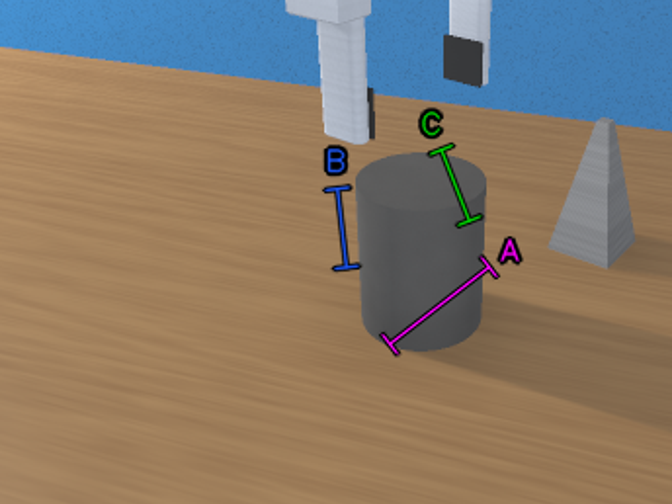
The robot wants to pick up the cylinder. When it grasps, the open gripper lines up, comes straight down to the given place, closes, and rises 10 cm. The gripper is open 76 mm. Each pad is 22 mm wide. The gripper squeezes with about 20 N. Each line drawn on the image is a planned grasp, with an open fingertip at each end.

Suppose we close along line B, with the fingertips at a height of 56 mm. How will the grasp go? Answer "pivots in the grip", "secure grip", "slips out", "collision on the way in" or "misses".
slips out
